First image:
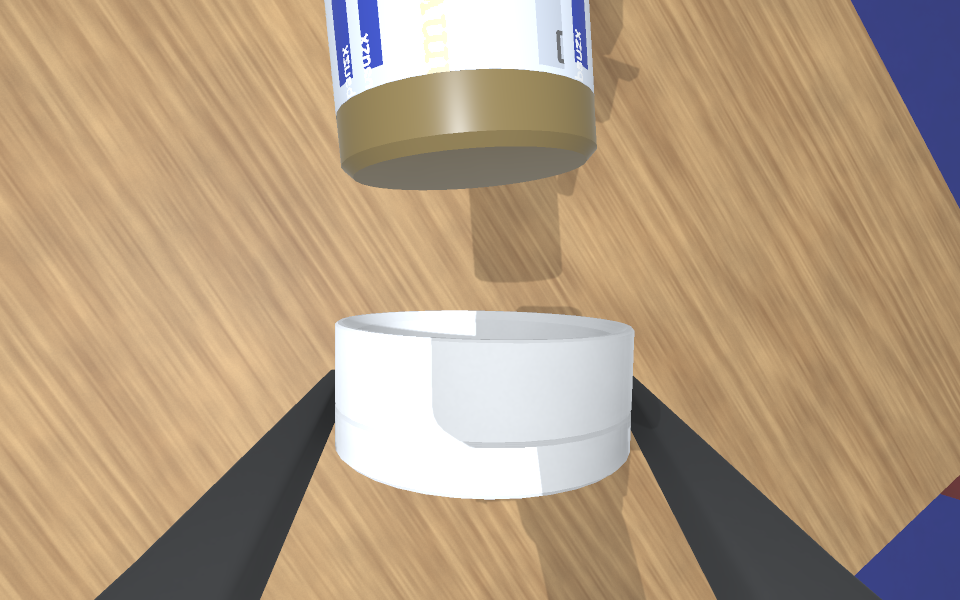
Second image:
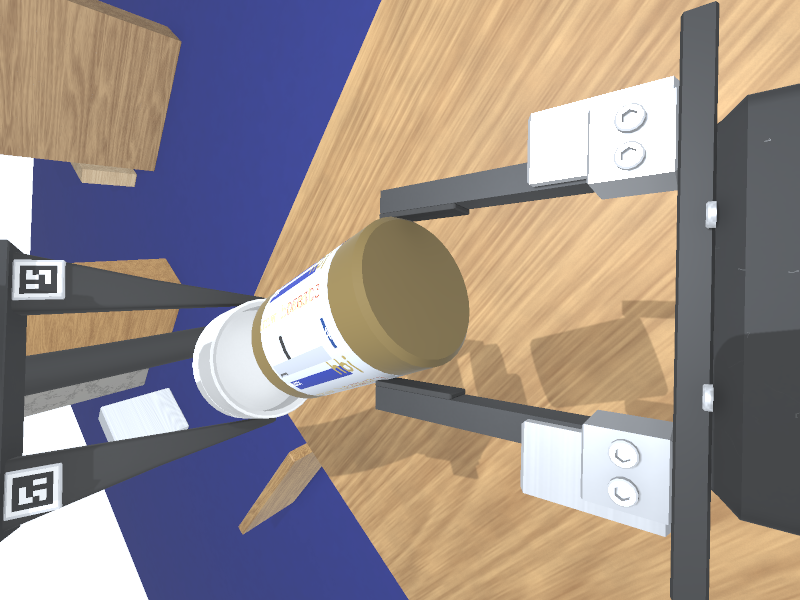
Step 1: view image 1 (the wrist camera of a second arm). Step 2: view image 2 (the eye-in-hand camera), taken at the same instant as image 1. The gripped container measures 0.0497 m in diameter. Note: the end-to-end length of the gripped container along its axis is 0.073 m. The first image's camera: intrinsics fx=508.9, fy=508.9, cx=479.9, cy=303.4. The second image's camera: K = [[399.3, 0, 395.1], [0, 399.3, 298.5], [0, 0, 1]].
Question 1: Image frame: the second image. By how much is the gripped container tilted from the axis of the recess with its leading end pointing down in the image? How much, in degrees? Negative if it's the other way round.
6

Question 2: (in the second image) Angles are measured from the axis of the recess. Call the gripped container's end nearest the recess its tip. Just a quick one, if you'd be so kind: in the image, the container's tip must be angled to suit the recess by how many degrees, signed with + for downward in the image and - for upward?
-6°

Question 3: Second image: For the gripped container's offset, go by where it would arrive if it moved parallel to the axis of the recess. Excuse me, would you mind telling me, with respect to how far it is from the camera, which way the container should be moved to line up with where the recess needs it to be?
Nearer the camera

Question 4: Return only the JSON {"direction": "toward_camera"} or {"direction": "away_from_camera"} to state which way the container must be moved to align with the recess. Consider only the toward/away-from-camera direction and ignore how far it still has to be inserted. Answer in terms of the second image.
{"direction": "toward_camera"}

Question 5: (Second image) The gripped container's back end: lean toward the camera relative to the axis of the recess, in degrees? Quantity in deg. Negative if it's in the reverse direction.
1

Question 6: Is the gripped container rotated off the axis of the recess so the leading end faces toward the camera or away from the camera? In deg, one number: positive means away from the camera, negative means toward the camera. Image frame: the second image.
1

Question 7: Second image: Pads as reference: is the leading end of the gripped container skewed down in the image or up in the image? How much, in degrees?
18 deg down

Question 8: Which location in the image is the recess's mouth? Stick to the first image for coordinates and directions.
(484, 321)

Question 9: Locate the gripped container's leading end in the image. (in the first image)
(470, 172)

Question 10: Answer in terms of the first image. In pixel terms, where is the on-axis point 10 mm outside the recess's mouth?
(485, 271)

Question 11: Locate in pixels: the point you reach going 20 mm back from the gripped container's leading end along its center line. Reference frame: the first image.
(462, 69)

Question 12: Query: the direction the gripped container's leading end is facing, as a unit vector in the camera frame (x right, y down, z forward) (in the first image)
[0.08, 0.99, 0.09]

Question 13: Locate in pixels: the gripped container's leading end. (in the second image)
(305, 341)

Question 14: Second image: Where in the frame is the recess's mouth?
(271, 356)

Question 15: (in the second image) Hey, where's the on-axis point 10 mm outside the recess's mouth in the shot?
(281, 354)

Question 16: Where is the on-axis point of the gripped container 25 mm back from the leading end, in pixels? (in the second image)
(336, 326)

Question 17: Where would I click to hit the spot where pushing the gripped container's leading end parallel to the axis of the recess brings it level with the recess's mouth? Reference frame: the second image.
(273, 349)

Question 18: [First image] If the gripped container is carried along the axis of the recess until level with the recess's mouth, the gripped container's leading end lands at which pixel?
(467, 320)
